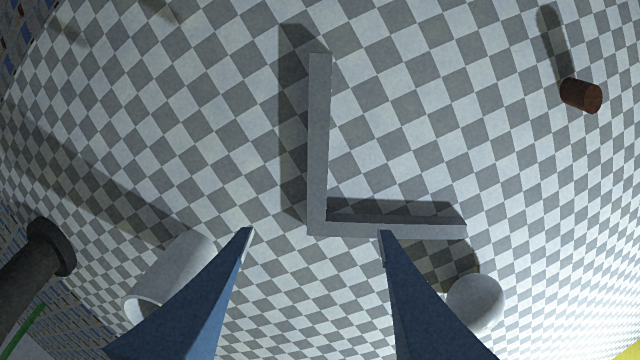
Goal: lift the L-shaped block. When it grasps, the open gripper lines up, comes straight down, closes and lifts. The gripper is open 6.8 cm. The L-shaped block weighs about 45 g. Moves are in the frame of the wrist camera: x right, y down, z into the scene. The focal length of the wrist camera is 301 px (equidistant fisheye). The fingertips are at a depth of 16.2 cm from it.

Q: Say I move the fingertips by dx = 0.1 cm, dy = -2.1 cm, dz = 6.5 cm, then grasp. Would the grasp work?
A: Yes
